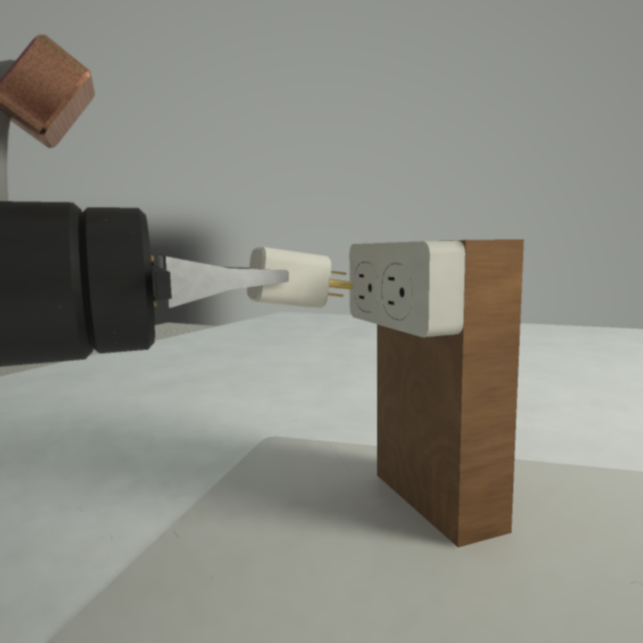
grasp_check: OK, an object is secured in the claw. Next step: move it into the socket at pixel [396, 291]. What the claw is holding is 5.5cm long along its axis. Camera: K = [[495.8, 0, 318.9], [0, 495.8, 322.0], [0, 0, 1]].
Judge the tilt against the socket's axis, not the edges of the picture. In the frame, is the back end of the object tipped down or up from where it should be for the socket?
up
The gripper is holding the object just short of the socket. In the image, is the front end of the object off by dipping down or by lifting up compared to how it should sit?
down
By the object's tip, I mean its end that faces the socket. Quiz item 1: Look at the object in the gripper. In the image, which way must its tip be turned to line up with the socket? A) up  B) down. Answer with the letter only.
A
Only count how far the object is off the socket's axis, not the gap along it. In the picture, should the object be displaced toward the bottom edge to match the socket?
Yes
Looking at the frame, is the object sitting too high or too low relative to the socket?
Too high
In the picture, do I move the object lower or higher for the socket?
Move it lower in the picture.
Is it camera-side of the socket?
No.
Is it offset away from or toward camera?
Away
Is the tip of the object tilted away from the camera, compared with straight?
Yes
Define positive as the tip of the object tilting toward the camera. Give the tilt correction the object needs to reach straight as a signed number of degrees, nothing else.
2.7
